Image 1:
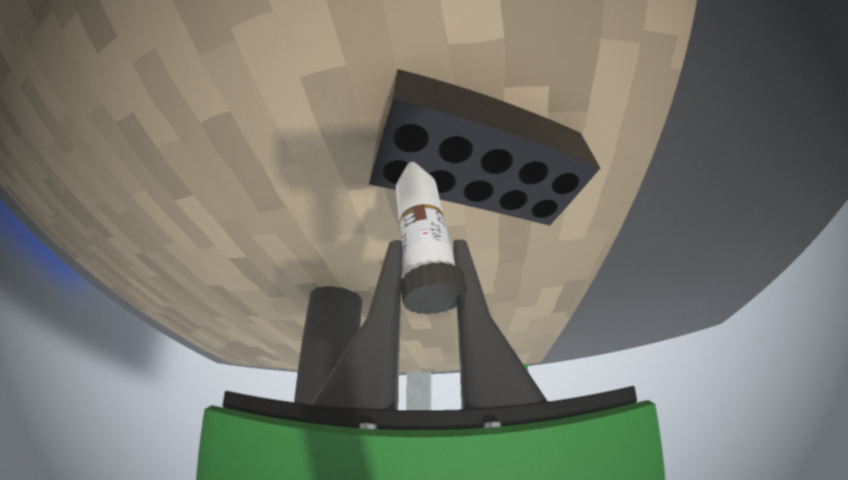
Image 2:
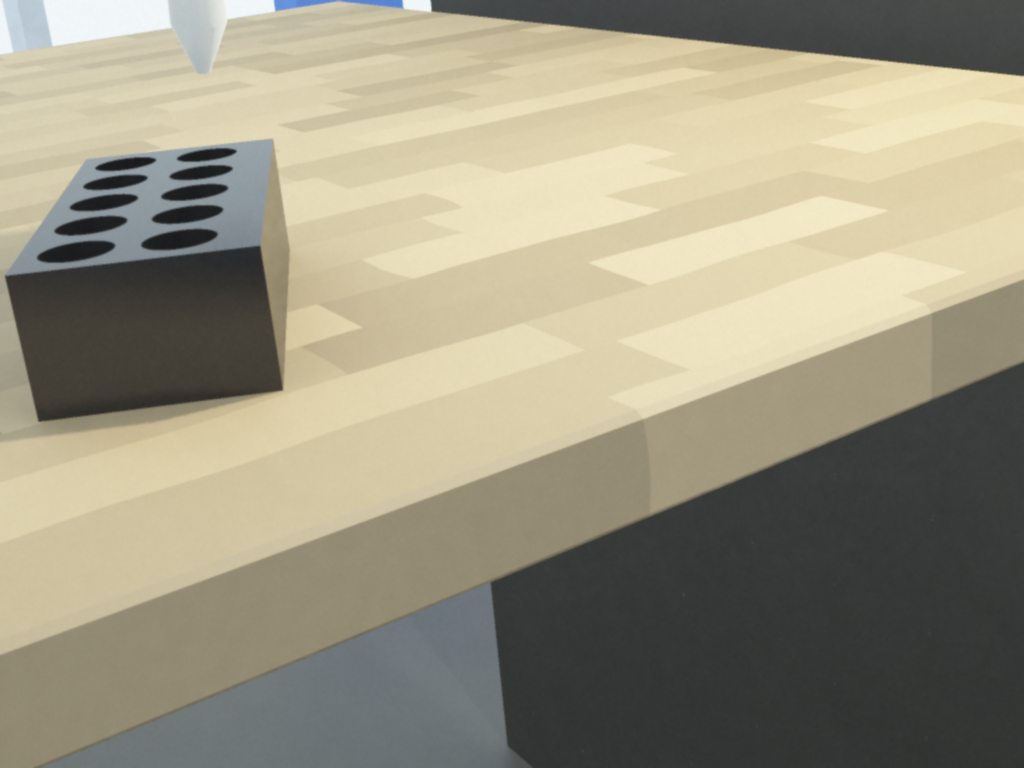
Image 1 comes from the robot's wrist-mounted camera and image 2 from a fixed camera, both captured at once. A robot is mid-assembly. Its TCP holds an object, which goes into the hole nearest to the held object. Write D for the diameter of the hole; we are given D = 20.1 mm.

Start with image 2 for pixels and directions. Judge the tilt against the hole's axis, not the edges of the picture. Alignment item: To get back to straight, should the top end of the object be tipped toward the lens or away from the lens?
The top end should be tipped 7.0° away from the lens.
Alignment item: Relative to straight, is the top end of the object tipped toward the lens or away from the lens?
The top end is tipped 7.0° toward the lens.
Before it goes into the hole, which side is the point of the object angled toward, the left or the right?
It's angled toward the left.
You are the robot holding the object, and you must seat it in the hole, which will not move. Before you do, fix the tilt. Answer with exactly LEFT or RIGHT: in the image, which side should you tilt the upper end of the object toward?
LEFT
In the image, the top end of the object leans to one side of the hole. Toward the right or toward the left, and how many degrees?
Toward the right, 3.6°
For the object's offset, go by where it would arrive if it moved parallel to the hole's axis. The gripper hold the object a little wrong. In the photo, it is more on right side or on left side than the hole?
Right side
